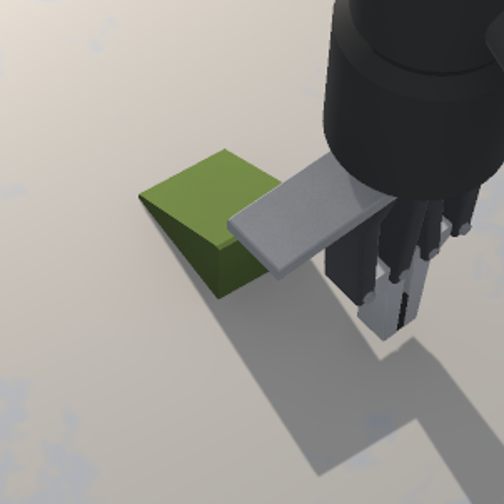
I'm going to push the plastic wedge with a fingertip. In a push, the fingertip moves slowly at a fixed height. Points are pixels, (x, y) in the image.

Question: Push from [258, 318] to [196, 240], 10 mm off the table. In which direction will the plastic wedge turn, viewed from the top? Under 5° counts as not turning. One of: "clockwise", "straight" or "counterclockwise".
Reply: clockwise

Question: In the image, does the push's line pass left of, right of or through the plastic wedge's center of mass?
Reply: Left of it

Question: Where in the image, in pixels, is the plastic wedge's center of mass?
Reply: [233, 221]

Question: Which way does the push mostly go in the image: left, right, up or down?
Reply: up
